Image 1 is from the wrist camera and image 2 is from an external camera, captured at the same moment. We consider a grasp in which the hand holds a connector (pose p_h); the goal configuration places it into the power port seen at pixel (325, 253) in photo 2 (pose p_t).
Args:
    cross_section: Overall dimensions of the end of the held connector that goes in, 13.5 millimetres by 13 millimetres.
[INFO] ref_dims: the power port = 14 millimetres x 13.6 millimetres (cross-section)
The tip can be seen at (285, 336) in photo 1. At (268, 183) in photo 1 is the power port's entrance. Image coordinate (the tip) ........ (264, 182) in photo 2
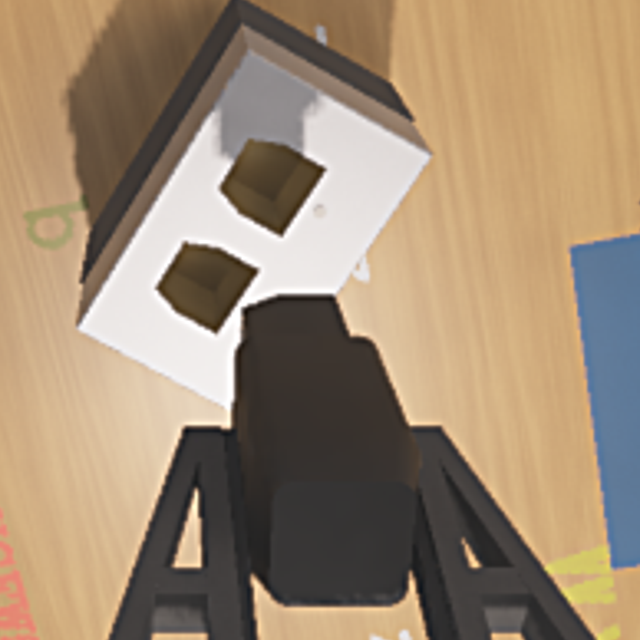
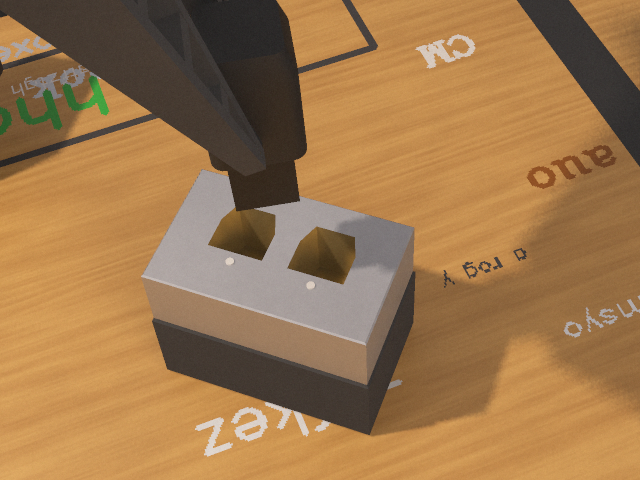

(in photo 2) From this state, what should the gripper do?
Tilt the connector's rear end 2.5° farther from the camera, pivoting on its tip. Roll it 29.5° clockwise, as seen from its rear end. Shift the connector 11.8 mm right and 1.2 mm farther from the camera. Then push it straight in.
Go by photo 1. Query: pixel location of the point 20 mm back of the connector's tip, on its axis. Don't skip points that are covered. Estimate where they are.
(306, 412)
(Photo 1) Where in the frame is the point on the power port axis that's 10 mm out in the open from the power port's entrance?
(273, 205)
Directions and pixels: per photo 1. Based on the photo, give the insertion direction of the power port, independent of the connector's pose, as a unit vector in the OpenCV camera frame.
[0.04, -0.29, 0.96]
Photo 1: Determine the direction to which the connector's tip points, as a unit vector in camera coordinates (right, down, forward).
[0.00, -0.31, 0.95]
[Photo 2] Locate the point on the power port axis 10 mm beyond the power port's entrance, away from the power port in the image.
(323, 228)
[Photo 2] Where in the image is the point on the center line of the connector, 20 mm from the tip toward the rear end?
(253, 122)
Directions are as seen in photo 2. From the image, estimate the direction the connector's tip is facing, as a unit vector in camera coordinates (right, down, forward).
[0.06, 0.55, 0.83]
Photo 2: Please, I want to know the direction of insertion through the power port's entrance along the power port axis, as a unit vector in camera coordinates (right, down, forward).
[0.05, 0.59, 0.81]
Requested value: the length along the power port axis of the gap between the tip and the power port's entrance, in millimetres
30.2
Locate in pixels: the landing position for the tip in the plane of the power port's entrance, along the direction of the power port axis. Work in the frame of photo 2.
(275, 263)
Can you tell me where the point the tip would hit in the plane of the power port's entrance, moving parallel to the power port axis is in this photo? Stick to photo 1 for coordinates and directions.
(270, 252)
